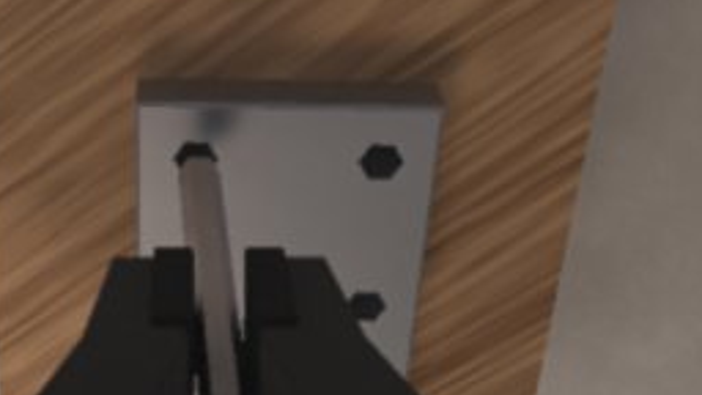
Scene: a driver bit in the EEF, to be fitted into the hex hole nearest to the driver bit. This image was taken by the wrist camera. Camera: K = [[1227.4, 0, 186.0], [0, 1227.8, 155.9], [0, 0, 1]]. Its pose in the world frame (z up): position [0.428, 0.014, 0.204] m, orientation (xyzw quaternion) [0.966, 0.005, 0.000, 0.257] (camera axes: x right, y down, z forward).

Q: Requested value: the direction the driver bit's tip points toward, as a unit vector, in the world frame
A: [-0.06, 0.10, -0.99]
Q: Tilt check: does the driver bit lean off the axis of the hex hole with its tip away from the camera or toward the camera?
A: Toward
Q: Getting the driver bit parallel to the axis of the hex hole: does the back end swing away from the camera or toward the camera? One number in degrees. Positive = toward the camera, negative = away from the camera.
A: 6
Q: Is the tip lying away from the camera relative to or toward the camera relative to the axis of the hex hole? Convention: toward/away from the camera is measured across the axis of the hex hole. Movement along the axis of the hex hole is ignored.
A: Toward
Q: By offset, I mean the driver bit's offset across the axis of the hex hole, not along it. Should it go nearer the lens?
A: No
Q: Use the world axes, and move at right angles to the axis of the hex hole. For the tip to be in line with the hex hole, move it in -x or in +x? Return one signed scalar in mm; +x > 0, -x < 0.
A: -0.4
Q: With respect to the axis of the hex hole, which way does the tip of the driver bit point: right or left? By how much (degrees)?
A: 3° left
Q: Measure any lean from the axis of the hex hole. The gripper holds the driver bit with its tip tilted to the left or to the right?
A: The tip is tilted to the left.
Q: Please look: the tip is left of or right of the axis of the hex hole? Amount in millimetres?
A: 0.4 mm right
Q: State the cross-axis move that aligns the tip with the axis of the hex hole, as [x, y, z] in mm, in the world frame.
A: [-0.4, -1.1, 0.0]
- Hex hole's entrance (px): (195, 159)
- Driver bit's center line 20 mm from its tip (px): (208, 262)
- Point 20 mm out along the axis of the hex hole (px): (196, 234)
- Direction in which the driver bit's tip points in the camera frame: [-0.06, -0.58, 0.81]
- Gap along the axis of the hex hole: 5.2 mm
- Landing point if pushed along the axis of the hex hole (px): (198, 152)
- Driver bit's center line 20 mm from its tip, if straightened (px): (199, 250)
